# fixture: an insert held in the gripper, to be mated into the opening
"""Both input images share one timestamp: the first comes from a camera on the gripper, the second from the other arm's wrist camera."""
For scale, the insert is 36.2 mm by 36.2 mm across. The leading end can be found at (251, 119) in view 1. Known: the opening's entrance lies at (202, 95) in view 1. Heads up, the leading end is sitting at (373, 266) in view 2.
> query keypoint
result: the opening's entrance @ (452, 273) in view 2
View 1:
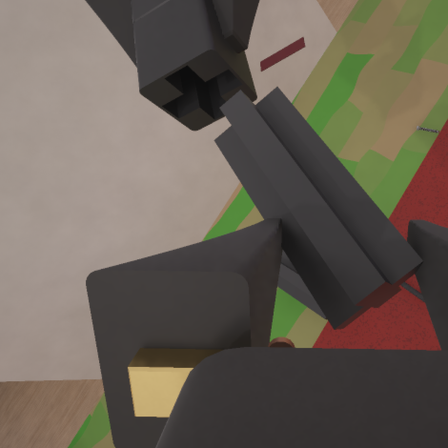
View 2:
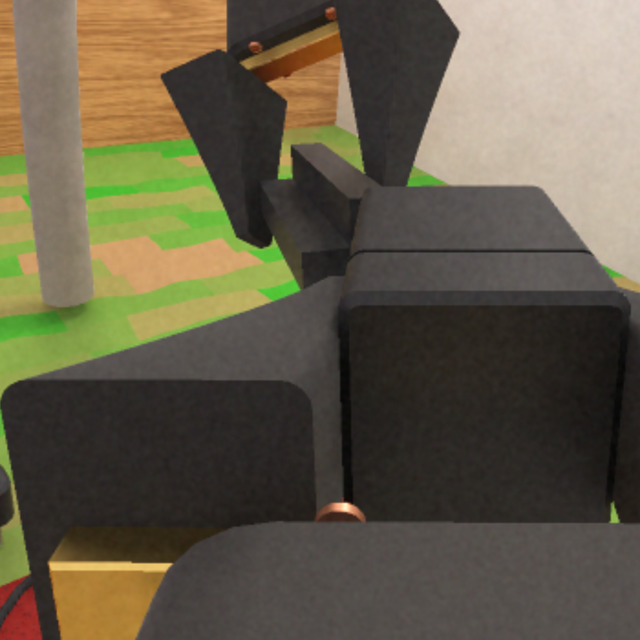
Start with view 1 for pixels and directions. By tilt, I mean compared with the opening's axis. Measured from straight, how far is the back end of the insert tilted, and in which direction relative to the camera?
6°, toward the camera
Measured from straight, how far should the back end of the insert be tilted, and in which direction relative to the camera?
6°, away from the camera
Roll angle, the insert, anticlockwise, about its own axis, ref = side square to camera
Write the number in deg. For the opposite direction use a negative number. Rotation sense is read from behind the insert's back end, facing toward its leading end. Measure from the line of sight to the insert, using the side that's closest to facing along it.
7
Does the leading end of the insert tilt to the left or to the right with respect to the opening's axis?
left
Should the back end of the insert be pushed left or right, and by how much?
Left, 16°
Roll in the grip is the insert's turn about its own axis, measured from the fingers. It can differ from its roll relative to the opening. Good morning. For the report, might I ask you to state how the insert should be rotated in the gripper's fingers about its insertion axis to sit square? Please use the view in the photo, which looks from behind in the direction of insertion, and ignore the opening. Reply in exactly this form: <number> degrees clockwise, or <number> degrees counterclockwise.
24 degrees clockwise
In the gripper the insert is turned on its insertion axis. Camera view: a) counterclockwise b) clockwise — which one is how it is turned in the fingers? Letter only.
a
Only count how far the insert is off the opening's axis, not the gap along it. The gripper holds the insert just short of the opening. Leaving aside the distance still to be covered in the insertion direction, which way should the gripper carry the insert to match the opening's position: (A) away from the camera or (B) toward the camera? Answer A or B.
A
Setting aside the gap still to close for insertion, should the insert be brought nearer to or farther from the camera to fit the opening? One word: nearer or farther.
farther
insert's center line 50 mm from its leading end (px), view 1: (311, 201)
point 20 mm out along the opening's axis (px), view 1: (209, 129)
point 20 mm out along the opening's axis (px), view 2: (446, 245)
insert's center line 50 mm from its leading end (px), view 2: (332, 219)
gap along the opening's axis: 20.9 mm
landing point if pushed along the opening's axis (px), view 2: (370, 298)
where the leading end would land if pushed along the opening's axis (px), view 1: (242, 84)
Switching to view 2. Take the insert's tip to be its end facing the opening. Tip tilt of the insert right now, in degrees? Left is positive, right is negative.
-17°
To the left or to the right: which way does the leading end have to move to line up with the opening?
right
